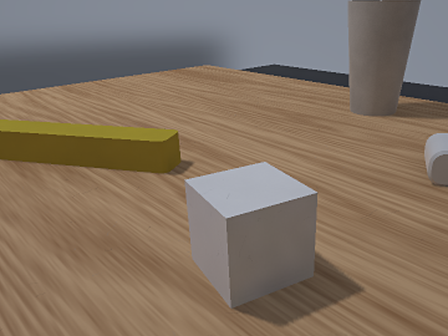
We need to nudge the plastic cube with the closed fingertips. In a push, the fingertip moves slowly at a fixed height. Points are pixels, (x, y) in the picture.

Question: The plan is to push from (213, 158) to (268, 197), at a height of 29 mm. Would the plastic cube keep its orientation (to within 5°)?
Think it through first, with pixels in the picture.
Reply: In the picture, it goes mostly right.
The center of mass is at (249, 228). Projected to the push's height, it's at (249, 211).
The push's line passes above the center of mass.
Pushing right, above the center of mass, turns it clockwise.
Answer: No
